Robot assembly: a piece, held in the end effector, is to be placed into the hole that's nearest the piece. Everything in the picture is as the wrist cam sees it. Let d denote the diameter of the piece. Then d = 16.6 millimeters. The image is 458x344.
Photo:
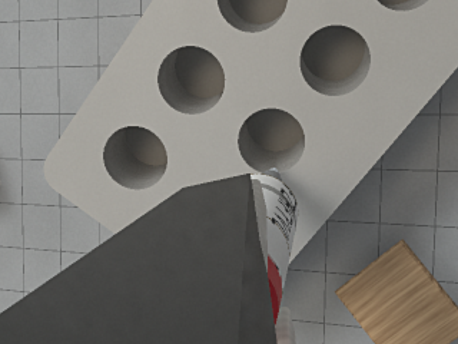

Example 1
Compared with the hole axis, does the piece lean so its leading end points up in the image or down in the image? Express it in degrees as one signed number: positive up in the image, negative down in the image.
-2

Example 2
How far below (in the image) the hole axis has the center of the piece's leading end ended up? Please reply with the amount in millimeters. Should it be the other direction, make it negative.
7.3

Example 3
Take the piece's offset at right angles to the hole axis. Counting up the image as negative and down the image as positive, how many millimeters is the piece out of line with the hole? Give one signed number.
+7.3 mm

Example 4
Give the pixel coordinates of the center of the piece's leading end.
(274,171)

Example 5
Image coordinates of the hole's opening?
(271,141)

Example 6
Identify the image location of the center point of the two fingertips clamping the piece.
(238,267)

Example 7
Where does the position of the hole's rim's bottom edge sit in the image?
(270,174)

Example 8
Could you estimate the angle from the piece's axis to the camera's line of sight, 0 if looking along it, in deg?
14 degrees

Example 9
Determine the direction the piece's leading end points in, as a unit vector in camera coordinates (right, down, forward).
[0.15, -0.30, 0.94]

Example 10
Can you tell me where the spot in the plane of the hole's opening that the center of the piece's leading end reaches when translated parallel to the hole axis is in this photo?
(274,169)

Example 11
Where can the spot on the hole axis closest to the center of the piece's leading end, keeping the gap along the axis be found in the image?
(270,143)
